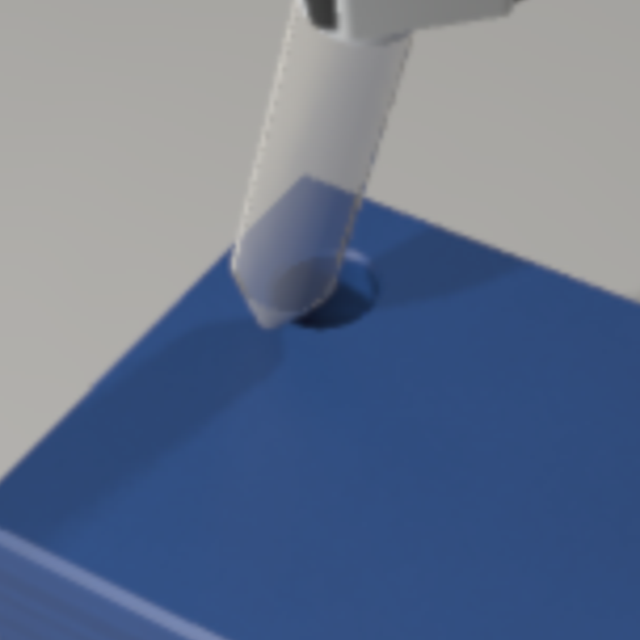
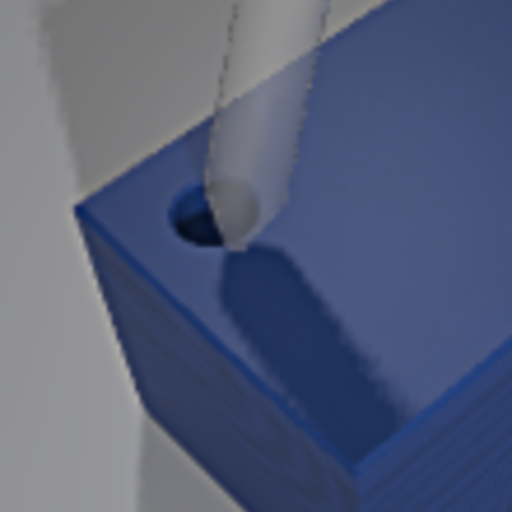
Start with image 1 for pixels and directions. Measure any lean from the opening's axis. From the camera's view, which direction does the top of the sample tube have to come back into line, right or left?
Left

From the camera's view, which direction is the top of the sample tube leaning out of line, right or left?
Right

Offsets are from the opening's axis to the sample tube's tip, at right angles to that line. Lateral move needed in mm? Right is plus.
5.0 mm

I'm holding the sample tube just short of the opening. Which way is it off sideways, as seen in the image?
Left.

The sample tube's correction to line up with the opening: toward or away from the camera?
Away

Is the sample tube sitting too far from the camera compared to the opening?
No

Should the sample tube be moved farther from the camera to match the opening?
Yes

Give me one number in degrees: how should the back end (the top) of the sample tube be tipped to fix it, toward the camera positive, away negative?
-14°

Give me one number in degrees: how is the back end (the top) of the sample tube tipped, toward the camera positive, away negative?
+14°

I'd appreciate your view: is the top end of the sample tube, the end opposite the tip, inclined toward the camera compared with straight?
Yes
